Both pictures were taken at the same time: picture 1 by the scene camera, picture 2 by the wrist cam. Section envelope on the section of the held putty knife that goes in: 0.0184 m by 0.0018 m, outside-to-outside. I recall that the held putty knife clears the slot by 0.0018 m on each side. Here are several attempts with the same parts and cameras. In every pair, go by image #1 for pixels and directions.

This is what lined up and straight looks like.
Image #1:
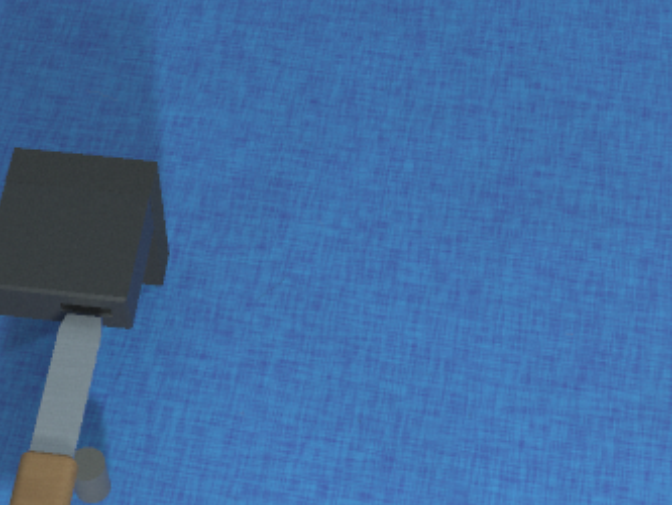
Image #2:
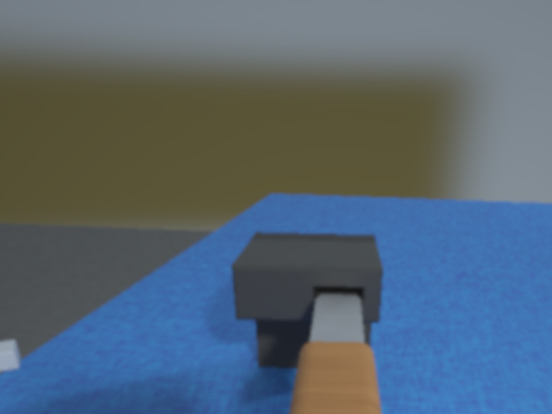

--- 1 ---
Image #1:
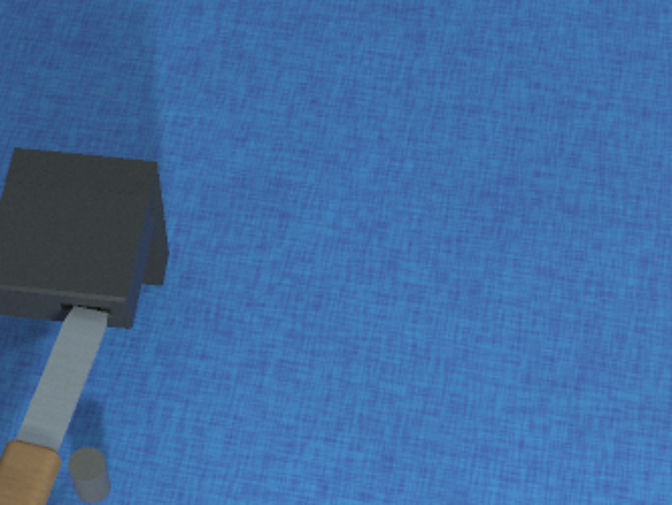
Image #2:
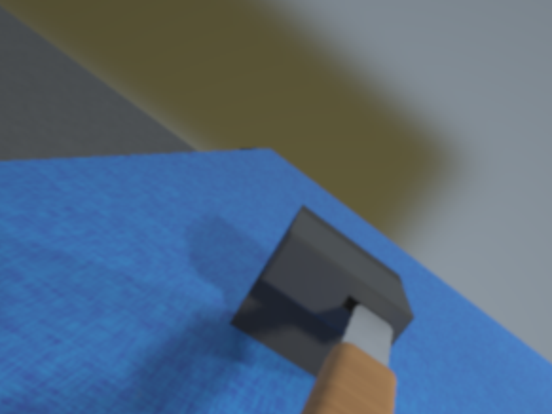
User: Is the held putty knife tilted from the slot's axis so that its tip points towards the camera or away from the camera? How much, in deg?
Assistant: towards, 3°
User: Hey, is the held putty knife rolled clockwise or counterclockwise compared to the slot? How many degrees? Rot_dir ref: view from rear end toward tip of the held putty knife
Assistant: counterclockwise, 2°
